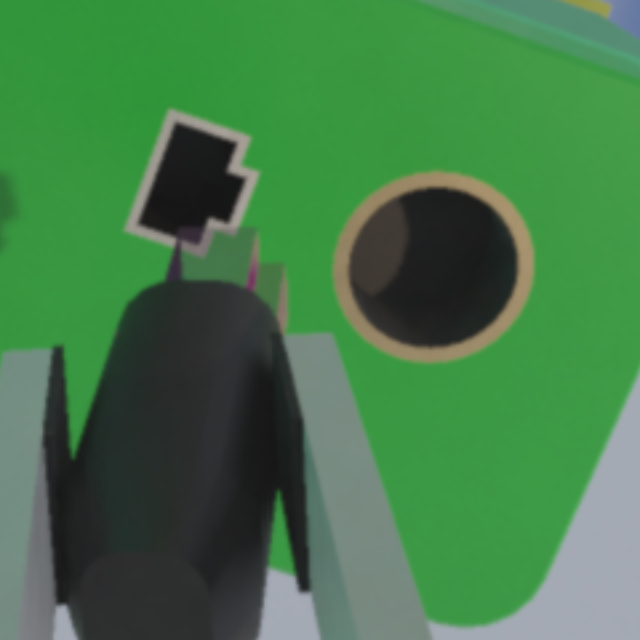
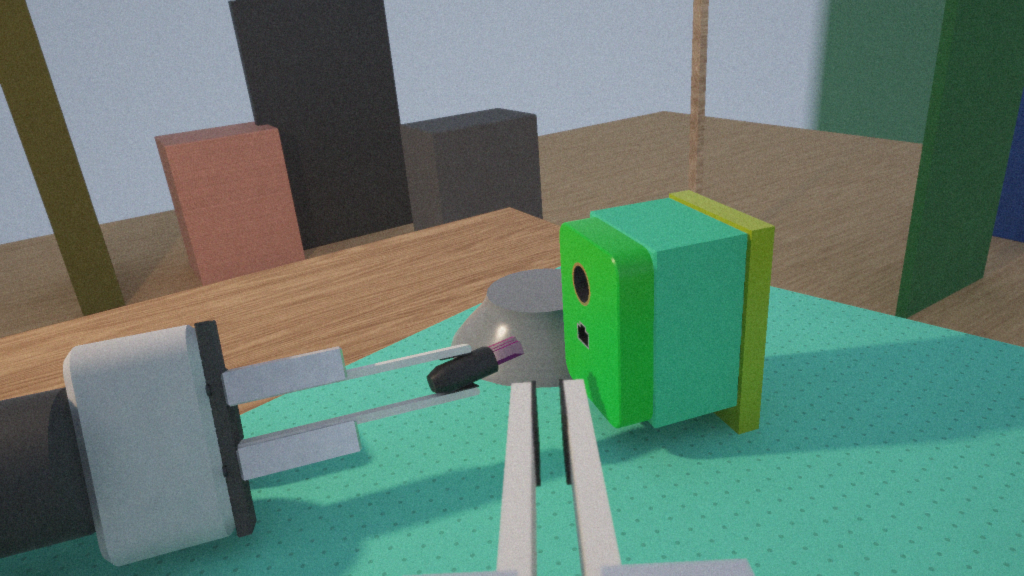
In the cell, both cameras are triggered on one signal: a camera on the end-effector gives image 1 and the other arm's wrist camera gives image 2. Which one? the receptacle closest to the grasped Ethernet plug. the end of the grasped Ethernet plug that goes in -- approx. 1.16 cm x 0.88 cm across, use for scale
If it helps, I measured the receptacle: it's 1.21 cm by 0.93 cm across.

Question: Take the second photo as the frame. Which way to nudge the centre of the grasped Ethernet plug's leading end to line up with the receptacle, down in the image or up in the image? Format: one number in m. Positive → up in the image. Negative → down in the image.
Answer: -0.0019
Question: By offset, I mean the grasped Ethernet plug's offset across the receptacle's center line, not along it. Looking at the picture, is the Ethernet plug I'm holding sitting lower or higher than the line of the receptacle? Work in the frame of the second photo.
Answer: higher
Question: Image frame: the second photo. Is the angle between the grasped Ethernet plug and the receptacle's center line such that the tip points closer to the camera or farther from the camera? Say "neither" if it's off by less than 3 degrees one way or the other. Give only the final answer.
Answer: farther
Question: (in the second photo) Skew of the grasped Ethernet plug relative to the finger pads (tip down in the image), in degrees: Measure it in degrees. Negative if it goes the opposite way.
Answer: -9.2
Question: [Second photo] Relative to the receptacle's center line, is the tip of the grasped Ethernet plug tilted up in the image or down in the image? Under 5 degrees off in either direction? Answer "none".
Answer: up
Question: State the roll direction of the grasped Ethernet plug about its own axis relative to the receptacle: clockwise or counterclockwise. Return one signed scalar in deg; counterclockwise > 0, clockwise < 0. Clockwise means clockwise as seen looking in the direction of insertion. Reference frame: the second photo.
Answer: 23.1
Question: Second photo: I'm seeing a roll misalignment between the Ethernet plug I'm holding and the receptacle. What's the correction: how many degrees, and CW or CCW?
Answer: 23.1° CW
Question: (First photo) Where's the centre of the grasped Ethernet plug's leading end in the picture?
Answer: [222, 287]
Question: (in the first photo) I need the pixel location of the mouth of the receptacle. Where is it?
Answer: [187, 183]
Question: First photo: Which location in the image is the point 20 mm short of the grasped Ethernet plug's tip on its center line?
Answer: [195, 407]
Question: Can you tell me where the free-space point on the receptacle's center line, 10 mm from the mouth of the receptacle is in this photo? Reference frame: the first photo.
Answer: [190, 211]
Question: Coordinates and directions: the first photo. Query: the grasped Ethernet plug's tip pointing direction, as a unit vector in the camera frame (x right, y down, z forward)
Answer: [0.16, -0.35, 0.92]
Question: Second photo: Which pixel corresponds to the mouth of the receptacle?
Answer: [583, 335]
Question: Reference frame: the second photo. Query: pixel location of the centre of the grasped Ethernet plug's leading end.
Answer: [517, 346]
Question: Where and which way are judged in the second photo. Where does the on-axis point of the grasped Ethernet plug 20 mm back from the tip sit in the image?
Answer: [481, 362]
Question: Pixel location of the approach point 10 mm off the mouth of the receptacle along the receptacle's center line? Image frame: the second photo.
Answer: [564, 340]
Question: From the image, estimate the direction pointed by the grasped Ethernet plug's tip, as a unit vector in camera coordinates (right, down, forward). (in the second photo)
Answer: [0.86, -0.34, 0.39]
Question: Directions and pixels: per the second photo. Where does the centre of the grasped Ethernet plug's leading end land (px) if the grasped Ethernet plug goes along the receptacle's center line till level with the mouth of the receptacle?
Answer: [582, 332]
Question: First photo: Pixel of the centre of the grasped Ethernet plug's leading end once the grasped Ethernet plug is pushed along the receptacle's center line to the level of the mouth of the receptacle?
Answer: [204, 181]
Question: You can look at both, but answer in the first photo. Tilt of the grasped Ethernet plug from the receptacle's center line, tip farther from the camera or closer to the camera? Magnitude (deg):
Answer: 6.3 degrees closer
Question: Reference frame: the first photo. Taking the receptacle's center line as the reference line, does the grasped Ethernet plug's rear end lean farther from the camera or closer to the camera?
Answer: farther
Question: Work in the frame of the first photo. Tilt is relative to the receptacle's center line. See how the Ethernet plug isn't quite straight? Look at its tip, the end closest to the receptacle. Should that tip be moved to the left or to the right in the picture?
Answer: Left
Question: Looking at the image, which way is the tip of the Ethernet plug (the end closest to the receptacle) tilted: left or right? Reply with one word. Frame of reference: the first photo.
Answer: right
